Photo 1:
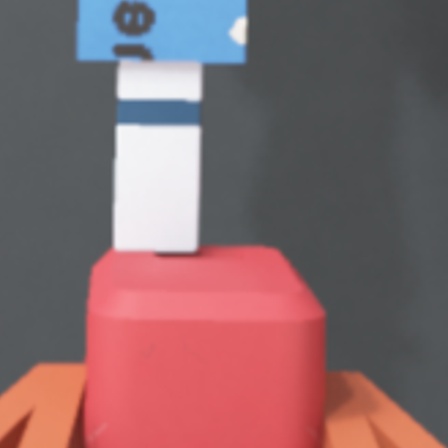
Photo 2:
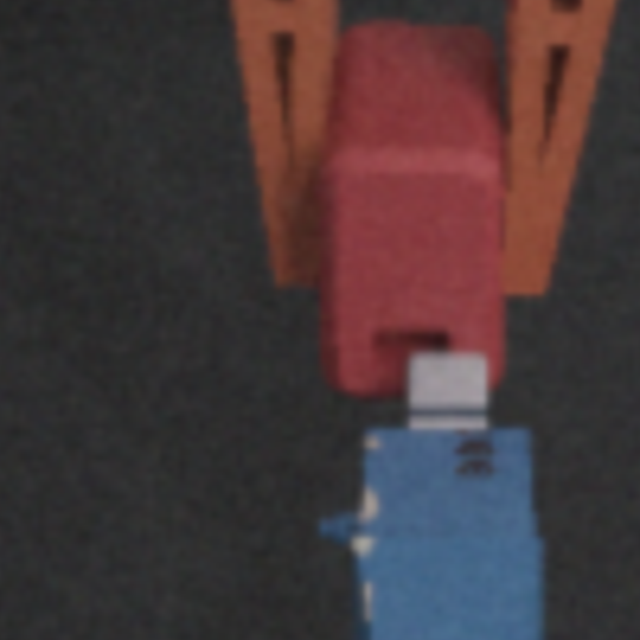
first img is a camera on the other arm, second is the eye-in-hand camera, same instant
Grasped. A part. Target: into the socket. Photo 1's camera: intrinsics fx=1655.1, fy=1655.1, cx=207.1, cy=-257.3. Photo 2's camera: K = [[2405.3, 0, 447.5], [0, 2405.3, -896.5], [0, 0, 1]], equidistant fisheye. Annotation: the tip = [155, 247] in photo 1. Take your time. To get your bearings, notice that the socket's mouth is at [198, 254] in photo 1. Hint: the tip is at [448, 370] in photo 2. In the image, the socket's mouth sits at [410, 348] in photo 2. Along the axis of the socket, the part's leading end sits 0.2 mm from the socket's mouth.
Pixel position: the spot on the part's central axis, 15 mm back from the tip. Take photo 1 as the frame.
[160, 48]
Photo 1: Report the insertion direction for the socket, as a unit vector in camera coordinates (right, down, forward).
[-0.02, 0.99, -0.16]
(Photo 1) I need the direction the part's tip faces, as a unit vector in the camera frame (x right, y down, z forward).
[-0.02, 0.99, -0.16]
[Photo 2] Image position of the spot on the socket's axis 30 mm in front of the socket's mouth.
[404, 536]
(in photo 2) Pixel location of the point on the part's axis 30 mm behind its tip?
[448, 561]
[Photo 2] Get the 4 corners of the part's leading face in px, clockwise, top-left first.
[411, 355], [484, 355], [484, 386], [411, 386]
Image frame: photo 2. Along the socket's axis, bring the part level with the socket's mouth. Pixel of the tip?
[448, 369]
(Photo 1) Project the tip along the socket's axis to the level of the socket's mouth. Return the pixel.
[155, 249]
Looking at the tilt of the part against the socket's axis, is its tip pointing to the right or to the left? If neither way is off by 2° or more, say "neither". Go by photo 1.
neither
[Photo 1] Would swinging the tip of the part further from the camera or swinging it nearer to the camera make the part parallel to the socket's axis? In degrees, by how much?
0°
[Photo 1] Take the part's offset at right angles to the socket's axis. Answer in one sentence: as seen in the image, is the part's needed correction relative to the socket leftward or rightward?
Its needed correction is rightward.
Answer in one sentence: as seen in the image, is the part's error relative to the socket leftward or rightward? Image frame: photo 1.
Its error is leftward.
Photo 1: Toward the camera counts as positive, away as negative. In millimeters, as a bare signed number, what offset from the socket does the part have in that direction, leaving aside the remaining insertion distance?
-2.1
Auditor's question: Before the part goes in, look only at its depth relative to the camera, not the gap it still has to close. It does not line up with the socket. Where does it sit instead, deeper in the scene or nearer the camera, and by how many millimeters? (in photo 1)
Deeper in the scene, 2.1 mm
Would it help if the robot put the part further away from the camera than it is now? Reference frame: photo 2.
No
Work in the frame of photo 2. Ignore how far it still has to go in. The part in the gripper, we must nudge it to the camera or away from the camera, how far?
To the camera, 2.2 mm.
